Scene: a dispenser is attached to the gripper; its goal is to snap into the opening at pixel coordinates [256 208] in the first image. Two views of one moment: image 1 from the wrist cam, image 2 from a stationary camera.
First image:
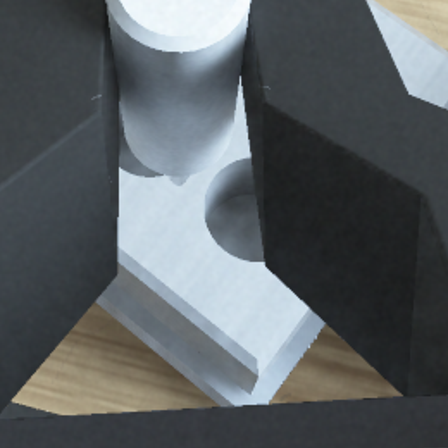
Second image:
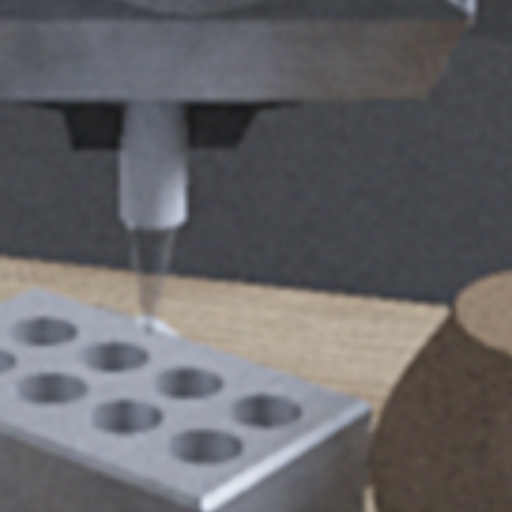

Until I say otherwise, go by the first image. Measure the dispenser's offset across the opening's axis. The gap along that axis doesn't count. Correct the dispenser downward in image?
No
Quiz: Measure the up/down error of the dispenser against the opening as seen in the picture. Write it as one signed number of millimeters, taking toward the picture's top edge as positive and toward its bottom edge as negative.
-2.2 mm
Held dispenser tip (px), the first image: (178, 178)
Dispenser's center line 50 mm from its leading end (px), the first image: (178, 42)
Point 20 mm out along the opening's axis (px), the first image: (263, 174)
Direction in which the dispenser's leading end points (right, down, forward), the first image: [0.01, 0.42, 0.91]
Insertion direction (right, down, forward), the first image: [0.02, 0.41, 0.91]
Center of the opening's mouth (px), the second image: (204, 446)
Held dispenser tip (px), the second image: (149, 332)
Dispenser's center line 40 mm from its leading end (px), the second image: (154, 140)
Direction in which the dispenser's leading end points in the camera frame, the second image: [-0.06, 0.93, 0.37]
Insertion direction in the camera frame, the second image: [-0.05, 0.93, 0.37]
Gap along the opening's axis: 26.3 mm
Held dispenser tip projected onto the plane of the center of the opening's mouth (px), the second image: (147, 451)
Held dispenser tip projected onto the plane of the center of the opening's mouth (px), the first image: (180, 223)
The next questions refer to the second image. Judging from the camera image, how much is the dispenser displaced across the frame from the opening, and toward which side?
11.5 mm toward the left
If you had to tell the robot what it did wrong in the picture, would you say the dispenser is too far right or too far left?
I'd say it's too far left.
